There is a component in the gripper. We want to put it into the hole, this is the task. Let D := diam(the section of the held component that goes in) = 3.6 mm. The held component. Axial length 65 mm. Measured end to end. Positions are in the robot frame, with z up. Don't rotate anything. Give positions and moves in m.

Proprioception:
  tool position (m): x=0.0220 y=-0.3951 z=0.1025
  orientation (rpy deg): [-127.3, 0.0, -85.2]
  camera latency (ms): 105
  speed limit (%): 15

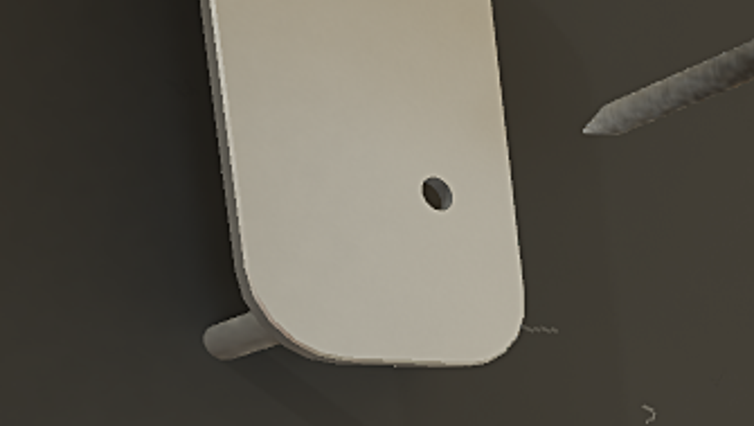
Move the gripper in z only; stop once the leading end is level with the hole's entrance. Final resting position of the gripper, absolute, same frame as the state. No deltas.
x=0.0220 y=-0.3951 z=0.0686

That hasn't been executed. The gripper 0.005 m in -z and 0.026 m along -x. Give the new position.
x=-0.0040 y=-0.3951 z=0.0975
